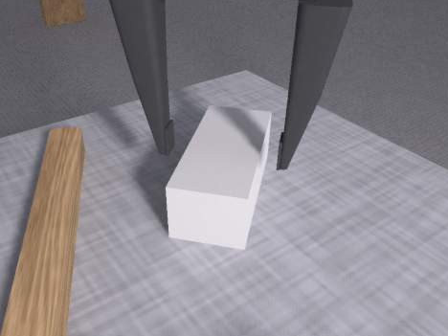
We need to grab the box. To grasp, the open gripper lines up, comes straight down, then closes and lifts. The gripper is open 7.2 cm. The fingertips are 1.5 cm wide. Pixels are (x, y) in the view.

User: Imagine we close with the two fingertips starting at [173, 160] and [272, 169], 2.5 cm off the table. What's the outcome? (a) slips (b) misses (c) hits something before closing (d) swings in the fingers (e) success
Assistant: e
